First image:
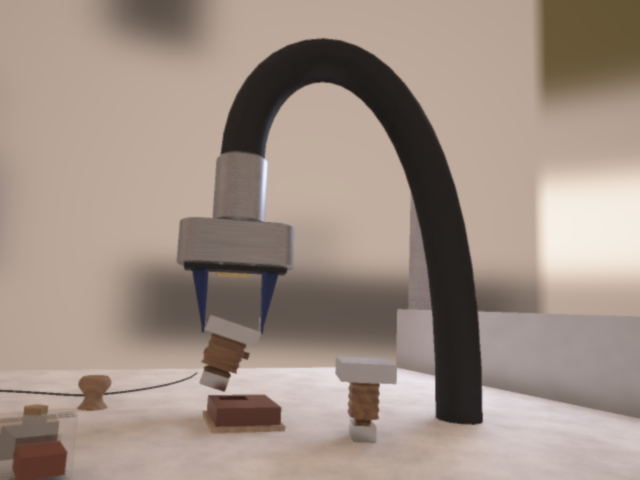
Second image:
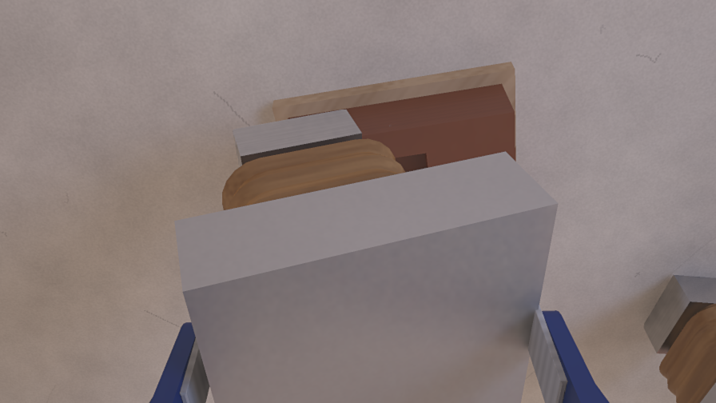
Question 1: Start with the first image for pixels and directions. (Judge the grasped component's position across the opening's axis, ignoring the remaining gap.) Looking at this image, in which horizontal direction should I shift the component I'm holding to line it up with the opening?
To the right.
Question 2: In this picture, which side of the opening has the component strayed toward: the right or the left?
It has strayed toward the left.
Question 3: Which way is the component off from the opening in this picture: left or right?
left
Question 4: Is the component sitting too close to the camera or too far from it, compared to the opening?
Too far
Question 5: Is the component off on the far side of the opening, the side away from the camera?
Yes
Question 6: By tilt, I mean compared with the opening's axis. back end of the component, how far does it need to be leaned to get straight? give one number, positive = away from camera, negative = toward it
-2°
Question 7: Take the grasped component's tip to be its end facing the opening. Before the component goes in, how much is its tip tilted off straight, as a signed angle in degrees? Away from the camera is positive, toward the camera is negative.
-2°
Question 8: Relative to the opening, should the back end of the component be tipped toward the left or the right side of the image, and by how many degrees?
Toward the left side, 16 degrees
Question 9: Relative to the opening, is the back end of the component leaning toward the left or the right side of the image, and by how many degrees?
Toward the right side, 16 degrees
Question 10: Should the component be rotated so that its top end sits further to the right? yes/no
no
